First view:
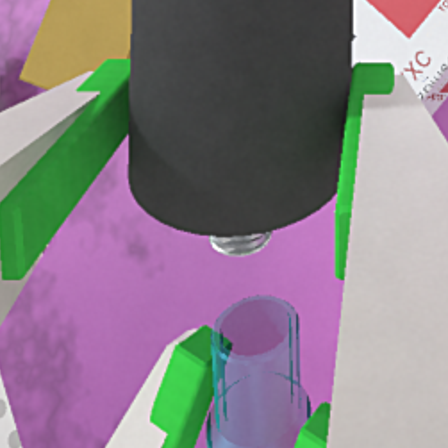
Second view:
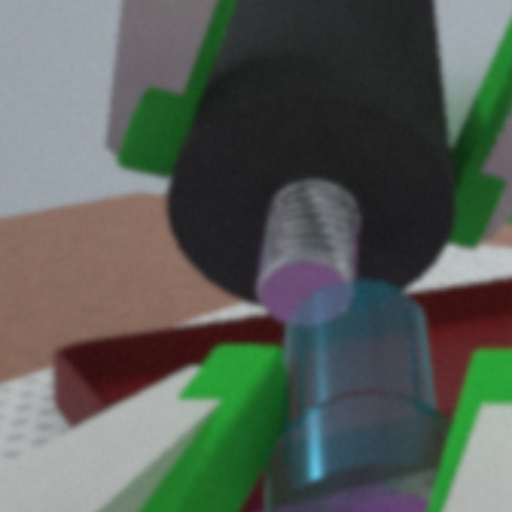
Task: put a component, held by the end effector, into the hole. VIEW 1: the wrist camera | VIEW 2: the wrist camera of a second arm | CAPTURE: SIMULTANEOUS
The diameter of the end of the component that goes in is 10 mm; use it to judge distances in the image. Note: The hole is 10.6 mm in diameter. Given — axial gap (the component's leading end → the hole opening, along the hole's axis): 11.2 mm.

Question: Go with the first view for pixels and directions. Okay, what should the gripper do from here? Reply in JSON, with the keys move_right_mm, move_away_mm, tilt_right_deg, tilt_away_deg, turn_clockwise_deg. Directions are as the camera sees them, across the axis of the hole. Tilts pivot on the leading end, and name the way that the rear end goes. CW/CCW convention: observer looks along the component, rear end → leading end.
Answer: {"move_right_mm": 1.5, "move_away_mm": -6.4, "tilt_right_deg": -3, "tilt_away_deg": 4, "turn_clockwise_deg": 0}
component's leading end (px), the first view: (241, 234)
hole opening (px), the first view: (255, 326)
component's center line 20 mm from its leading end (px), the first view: (243, 121)
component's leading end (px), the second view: (305, 293)
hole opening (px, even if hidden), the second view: (356, 329)
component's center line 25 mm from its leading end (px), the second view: (321, 153)
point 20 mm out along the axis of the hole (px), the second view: (348, 206)
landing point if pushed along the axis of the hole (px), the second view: (306, 369)
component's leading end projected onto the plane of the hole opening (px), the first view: (244, 296)
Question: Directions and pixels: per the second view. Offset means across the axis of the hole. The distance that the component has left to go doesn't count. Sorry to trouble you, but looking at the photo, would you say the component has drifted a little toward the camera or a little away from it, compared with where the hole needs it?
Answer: away
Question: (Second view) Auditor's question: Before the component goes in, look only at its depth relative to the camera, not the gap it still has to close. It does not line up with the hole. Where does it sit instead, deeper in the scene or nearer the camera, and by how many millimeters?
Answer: Deeper in the scene, 4.5 mm
